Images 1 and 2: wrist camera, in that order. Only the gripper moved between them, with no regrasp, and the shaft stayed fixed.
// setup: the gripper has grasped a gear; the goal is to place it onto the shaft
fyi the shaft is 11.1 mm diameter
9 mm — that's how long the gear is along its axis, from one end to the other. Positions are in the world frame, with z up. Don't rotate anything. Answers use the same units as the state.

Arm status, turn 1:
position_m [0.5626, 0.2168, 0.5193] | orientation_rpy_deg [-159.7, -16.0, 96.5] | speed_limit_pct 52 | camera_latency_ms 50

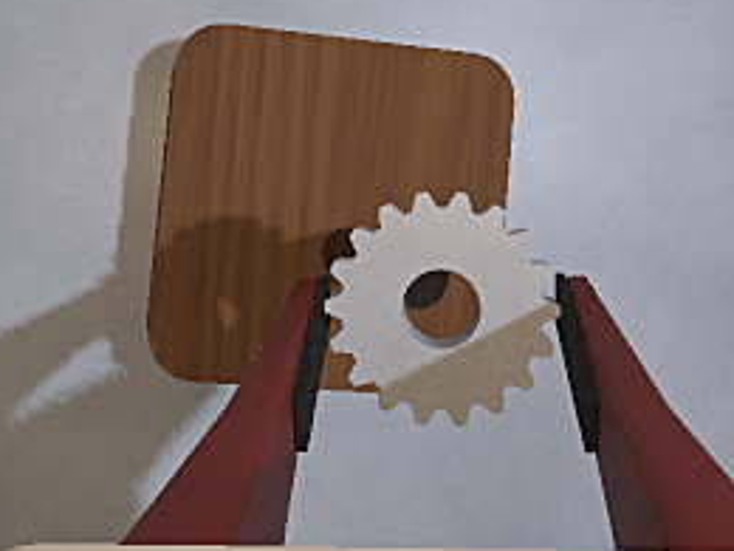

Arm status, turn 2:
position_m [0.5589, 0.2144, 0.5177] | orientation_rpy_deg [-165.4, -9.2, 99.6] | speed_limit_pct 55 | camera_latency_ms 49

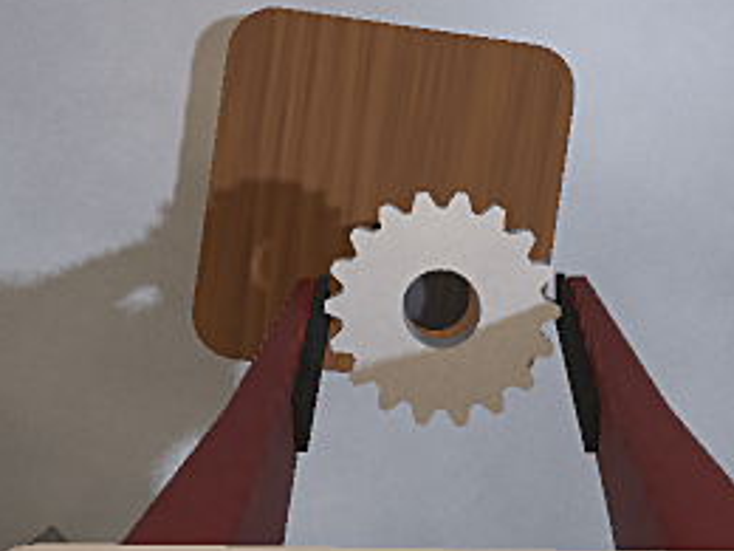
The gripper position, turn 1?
[0.5626, 0.2168, 0.5193]
